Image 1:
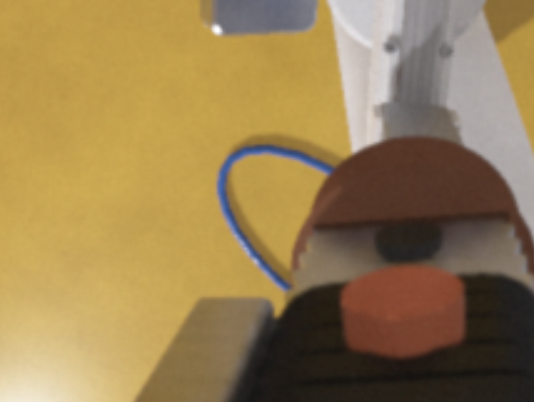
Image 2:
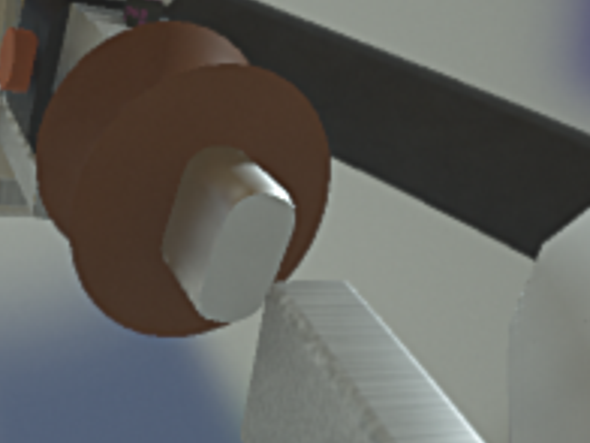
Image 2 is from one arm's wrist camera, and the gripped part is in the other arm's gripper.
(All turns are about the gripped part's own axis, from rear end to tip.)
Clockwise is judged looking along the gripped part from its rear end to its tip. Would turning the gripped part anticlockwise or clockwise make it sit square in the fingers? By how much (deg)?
4° clockwise

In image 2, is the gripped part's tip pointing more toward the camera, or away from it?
toward

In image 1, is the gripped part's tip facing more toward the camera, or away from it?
away
